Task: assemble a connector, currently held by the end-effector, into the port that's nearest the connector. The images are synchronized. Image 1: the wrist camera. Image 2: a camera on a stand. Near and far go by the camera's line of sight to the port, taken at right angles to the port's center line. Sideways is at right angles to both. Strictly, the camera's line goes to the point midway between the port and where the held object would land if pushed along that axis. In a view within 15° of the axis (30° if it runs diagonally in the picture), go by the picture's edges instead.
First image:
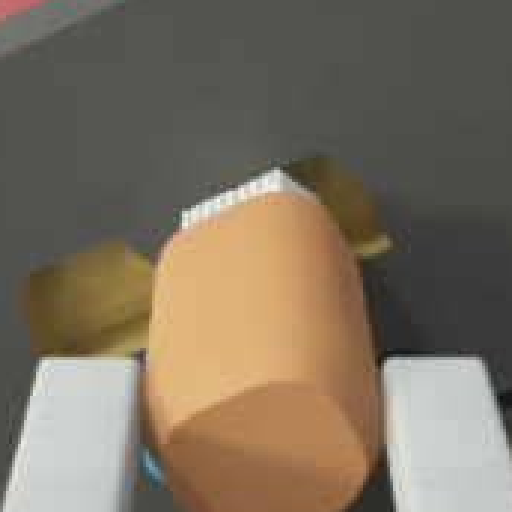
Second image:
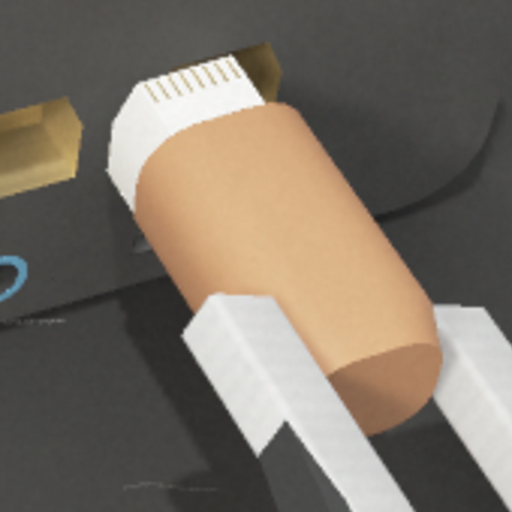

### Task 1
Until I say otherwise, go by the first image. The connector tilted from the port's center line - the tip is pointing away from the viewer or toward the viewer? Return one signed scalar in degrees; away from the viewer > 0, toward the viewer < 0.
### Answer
0

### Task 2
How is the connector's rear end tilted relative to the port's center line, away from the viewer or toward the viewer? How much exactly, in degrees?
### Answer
0°

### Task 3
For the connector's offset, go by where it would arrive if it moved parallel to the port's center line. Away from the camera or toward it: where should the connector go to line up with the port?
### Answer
Toward it

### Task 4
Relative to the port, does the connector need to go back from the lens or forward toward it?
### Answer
Forward toward the lens, 1.5 mm.

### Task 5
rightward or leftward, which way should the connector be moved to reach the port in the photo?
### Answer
rightward
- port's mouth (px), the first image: (295, 224)
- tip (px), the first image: (257, 240)
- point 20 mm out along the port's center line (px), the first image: (302, 302)
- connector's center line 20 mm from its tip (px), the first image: (259, 319)
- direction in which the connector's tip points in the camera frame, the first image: [0.00, -0.40, 0.92]
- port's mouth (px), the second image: (212, 98)
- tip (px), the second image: (178, 110)
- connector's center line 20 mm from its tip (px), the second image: (254, 224)
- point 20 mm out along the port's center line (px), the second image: (289, 212)
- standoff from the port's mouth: 0.5 mm
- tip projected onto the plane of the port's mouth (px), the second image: (176, 107)
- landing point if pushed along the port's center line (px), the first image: (257, 238)
